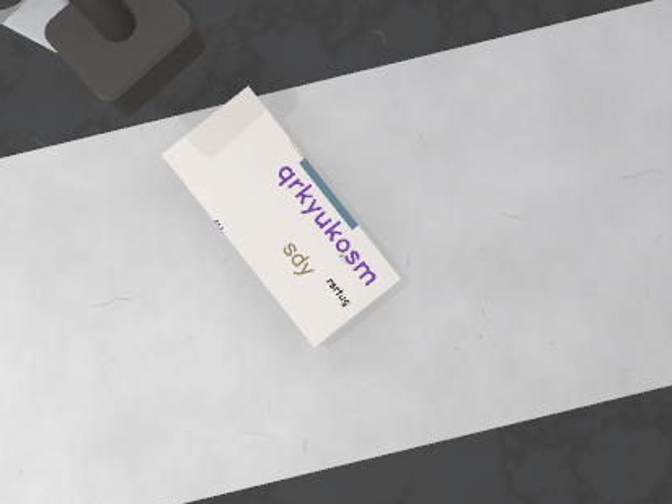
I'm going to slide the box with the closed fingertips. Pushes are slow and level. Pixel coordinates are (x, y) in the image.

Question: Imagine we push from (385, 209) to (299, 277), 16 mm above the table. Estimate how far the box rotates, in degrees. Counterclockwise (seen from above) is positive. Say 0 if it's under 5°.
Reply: -39

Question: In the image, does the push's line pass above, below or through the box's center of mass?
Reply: Below it

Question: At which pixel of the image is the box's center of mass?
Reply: (282, 220)

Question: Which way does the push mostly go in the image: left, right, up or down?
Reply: left
